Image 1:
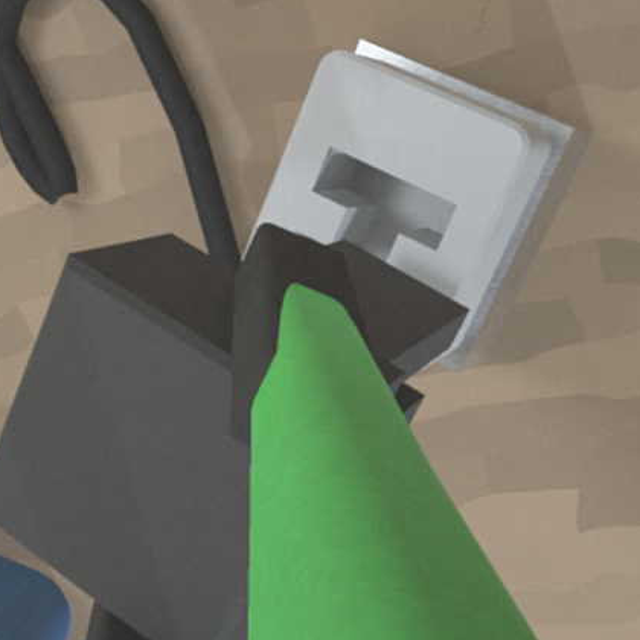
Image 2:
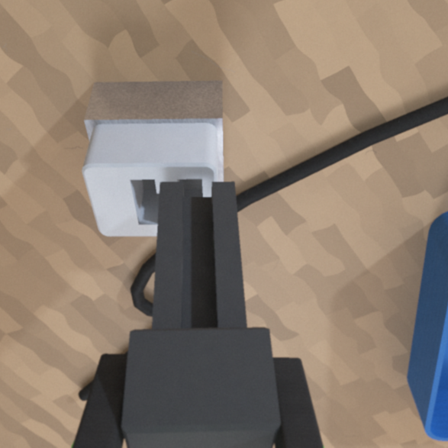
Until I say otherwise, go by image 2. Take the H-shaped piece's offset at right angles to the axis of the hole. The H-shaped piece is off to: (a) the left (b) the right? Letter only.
b
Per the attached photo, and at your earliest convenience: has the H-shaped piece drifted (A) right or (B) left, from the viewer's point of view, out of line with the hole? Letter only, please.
A
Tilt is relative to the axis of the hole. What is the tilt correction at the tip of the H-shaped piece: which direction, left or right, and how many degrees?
Right, 3°
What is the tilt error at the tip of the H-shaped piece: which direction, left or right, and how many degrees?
Left, 3°
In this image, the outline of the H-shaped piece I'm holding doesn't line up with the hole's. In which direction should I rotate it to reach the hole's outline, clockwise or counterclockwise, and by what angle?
Counterclockwise, 3°.
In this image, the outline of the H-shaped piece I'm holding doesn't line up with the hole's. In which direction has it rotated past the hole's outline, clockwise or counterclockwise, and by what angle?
Clockwise, 3°.
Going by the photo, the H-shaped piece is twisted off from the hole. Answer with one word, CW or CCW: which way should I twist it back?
CCW
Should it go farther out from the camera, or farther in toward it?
Farther out from the camera, 12.1 mm.
